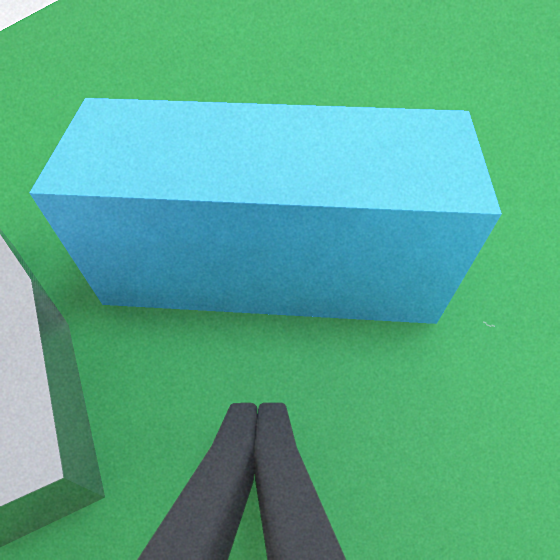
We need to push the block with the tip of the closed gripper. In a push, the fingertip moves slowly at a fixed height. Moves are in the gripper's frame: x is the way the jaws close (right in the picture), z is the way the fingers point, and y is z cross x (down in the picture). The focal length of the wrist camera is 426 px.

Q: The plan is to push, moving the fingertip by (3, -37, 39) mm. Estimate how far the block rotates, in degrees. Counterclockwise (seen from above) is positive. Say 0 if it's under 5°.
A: 0
